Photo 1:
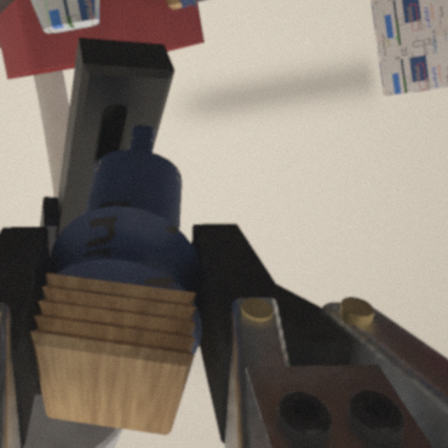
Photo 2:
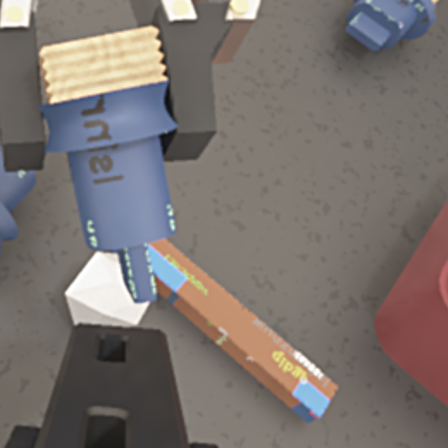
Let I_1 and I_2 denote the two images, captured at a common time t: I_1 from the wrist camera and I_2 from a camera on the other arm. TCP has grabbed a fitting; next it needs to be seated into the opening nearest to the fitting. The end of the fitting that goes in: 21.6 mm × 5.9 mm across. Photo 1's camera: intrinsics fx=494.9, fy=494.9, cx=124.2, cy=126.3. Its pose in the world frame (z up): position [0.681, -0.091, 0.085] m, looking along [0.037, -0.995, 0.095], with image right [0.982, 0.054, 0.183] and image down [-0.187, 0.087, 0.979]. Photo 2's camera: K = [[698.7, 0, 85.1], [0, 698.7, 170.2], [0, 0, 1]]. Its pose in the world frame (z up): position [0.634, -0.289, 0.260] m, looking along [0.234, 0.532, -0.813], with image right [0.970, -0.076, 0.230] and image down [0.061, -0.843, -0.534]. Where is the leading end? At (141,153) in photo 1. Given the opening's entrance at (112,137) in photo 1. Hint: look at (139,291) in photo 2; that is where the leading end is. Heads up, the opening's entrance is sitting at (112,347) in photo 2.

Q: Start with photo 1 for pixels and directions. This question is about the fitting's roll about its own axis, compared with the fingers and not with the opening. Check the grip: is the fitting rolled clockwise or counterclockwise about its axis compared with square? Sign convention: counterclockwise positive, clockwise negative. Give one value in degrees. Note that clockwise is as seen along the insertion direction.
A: -2.3
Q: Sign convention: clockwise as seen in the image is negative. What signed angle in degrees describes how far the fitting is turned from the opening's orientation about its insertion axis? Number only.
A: 7.8
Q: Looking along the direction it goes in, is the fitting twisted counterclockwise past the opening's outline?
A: Yes.
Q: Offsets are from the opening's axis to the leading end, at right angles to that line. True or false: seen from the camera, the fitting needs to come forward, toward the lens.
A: False
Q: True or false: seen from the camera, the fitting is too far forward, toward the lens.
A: True
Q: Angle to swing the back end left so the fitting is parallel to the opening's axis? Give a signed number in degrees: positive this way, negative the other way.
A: -15.7
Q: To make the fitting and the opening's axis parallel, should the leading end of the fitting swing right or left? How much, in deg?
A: left, 15.7°
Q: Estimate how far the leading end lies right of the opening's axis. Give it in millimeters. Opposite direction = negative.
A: +7.2
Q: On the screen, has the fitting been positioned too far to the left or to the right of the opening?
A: It has been positioned too far to the right.
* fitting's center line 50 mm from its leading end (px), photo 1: (117,332)
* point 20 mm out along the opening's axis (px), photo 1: (121,186)
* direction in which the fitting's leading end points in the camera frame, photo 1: [0.12, -0.66, 0.74]
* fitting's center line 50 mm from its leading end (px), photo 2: (100,92)
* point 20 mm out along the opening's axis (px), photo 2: (118,264)
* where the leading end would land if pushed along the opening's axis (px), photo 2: (135,343)
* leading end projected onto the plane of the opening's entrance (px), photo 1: (134,123)
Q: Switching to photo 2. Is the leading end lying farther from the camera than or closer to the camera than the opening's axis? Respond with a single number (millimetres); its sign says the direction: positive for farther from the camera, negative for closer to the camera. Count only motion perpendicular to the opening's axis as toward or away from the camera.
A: +5.5
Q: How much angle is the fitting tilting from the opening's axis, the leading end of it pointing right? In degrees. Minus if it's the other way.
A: +14.9
